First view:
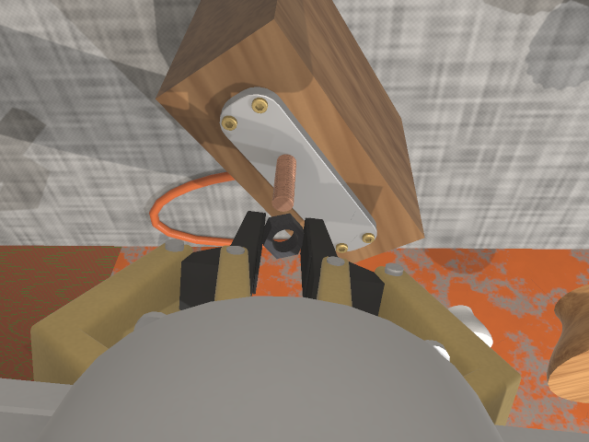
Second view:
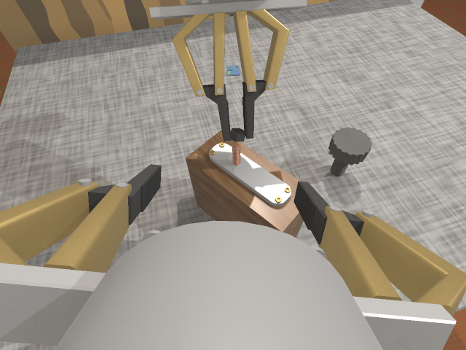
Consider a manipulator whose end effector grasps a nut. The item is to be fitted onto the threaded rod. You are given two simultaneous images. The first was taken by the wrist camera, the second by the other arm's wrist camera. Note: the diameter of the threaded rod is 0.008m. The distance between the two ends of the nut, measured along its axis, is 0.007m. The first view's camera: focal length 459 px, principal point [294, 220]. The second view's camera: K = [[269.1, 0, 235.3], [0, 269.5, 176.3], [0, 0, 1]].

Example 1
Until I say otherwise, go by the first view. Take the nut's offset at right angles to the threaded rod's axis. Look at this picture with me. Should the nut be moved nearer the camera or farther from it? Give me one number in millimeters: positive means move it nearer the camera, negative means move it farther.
+1.2 mm
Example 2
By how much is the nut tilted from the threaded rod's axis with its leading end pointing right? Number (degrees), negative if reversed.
-14
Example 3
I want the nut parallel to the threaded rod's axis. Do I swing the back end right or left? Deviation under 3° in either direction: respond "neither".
left
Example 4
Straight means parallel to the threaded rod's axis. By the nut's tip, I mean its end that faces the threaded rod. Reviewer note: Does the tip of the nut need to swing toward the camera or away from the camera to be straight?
The tip needs to swing 18° toward the camera.
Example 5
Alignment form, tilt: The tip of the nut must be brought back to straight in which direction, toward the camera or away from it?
The tip must be brought back 18° toward the camera.
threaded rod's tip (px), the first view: [282, 204]
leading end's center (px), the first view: [281, 230]
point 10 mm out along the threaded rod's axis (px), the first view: [280, 225]
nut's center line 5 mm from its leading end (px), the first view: [284, 238]
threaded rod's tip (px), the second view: [236, 146]
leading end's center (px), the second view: [237, 138]
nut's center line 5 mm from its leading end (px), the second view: [238, 133]
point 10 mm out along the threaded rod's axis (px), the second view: [236, 138]
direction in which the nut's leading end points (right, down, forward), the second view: [-0.18, 0.81, 0.56]
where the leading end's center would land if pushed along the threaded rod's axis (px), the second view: [237, 147]
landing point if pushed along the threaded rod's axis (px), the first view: [283, 207]
